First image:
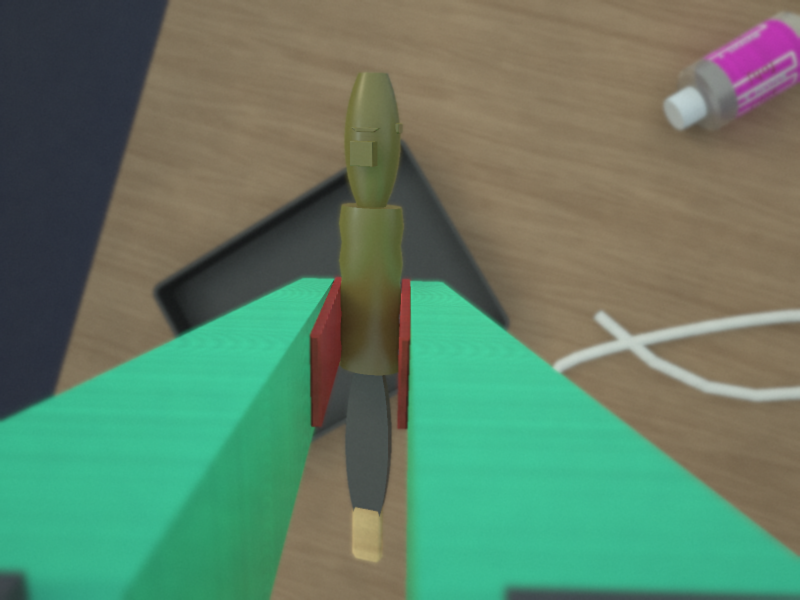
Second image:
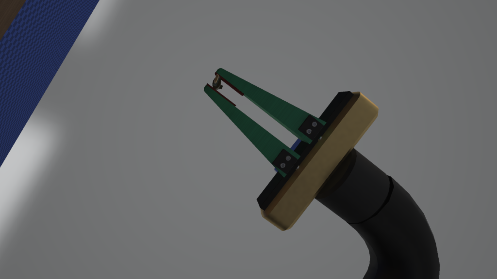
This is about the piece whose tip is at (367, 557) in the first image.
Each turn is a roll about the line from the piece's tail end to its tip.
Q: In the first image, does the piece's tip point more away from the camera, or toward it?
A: away

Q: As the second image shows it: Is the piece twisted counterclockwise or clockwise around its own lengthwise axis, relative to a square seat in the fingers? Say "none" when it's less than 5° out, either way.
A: counterclockwise

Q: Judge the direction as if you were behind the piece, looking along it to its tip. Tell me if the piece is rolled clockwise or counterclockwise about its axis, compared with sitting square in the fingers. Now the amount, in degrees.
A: clockwise, 14.6°

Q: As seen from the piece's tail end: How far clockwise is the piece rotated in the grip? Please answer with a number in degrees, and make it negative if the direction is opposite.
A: 14.6

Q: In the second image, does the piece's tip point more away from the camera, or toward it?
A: toward
